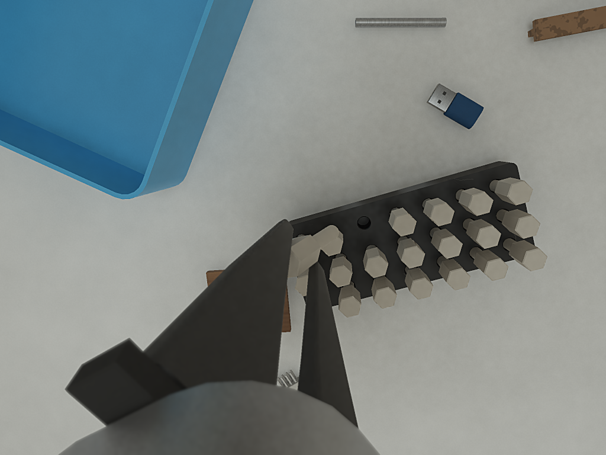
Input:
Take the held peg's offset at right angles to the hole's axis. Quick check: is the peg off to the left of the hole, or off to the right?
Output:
It's off to the left.

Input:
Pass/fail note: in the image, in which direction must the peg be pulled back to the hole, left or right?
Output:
Right

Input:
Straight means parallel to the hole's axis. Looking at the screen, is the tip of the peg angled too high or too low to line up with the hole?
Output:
Too high

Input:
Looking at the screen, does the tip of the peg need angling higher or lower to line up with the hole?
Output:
Lower

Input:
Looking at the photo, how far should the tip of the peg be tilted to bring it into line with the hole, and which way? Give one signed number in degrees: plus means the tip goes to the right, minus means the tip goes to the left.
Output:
-20.2°

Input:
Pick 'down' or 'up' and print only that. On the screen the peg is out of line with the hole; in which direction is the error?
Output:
up
